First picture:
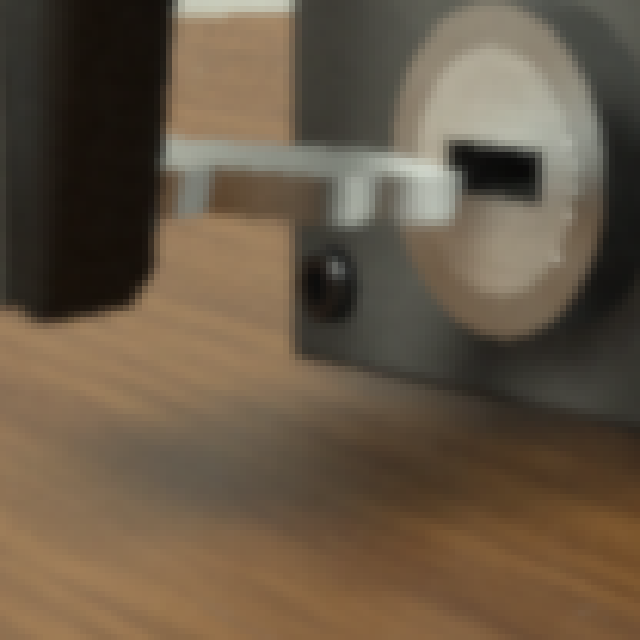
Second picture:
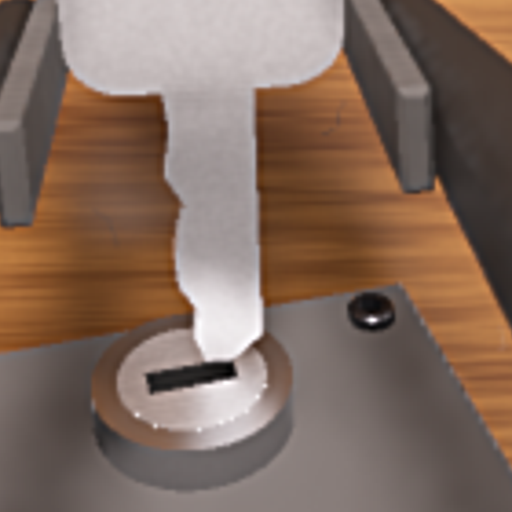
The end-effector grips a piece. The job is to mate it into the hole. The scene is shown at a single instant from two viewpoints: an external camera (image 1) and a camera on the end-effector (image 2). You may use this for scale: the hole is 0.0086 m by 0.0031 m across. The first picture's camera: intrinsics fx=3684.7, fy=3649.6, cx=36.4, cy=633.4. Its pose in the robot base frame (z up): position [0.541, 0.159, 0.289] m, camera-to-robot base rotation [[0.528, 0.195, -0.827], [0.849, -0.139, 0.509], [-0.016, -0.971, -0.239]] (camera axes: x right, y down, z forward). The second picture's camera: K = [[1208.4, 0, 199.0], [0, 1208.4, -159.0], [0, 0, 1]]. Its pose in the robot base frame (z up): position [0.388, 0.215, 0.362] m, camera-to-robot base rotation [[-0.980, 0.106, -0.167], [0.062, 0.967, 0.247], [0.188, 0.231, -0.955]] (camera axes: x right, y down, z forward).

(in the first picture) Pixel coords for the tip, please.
(444, 193)

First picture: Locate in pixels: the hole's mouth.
(494, 171)

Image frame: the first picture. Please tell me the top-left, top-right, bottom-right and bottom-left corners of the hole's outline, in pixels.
(447, 138), (542, 150), (541, 205), (447, 190)

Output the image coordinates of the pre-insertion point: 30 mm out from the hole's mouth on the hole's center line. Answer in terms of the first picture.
(49, 213)

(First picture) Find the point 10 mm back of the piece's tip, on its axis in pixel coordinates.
(305, 185)

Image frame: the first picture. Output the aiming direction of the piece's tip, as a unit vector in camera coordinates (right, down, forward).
[0.84, -0.02, 0.54]

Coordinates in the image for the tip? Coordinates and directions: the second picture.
(218, 349)

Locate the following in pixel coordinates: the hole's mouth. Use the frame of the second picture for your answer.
(191, 376)

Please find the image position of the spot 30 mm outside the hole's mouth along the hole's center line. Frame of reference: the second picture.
(170, 86)

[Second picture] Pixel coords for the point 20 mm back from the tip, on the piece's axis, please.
(209, 177)

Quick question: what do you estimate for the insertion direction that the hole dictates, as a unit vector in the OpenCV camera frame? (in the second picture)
[0.06, 0.97, 0.25]

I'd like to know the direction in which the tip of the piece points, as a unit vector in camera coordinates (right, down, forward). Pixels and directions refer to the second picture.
[0.05, 0.93, 0.36]

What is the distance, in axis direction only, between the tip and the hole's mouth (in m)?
0.001

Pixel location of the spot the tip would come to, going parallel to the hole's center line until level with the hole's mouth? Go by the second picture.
(219, 360)

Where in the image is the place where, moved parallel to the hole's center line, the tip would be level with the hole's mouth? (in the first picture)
(461, 191)

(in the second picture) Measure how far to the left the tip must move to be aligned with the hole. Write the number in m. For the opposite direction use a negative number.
0.003

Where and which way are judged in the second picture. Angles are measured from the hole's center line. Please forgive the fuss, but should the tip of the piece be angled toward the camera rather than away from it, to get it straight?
Yes

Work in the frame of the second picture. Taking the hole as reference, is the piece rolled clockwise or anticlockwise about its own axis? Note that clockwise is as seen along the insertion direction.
Clockwise

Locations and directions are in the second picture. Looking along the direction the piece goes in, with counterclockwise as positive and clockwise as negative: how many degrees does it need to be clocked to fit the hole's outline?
9°

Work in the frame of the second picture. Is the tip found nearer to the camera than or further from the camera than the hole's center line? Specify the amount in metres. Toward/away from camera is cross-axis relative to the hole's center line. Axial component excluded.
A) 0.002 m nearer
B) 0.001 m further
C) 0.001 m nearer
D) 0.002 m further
D

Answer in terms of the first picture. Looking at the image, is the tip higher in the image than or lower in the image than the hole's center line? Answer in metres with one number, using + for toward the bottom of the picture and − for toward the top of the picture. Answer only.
0.001

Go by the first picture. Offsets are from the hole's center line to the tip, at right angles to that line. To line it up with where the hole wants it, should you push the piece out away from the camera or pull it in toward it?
Pull in
